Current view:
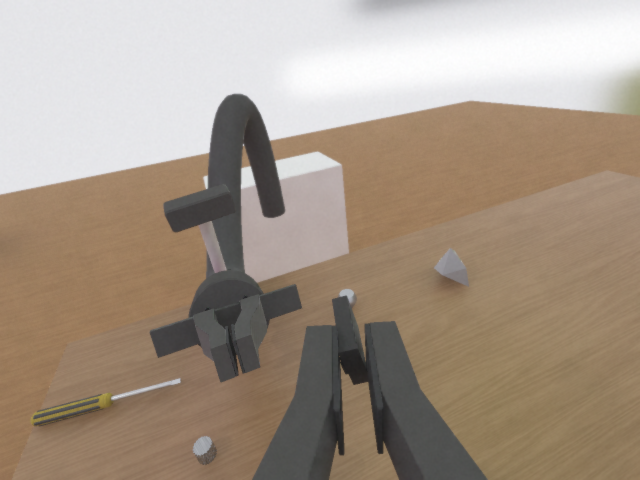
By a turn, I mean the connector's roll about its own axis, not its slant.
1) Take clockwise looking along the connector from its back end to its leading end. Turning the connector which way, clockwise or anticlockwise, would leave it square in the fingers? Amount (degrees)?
clockwise, 10.8°

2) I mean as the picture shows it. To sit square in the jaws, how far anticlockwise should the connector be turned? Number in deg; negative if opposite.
-10.8

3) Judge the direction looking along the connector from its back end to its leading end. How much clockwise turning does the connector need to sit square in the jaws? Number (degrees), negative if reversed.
+10.8
